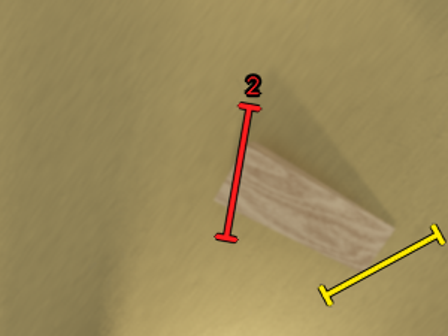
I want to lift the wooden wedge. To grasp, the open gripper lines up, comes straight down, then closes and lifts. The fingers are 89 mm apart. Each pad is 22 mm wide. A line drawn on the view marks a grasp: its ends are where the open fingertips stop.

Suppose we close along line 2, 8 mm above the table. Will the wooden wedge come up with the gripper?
Yes.
